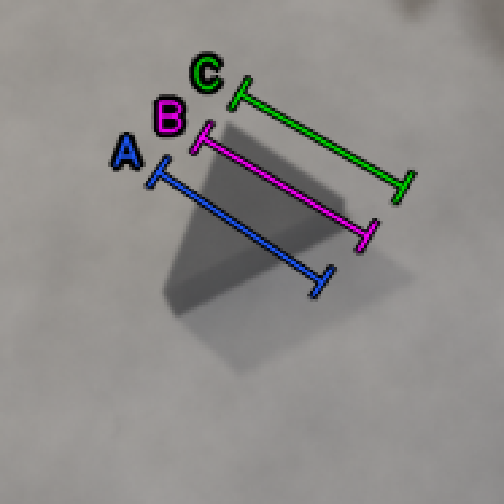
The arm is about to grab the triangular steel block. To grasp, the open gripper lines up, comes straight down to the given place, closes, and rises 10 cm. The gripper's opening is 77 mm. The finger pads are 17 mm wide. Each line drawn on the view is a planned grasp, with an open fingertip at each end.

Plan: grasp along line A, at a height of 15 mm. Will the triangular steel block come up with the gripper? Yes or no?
Yes
